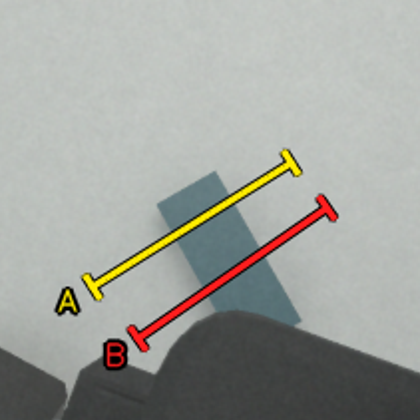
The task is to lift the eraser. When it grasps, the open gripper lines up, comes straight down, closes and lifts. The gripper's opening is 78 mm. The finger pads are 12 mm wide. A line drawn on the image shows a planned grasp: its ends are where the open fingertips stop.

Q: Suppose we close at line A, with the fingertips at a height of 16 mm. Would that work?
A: No.
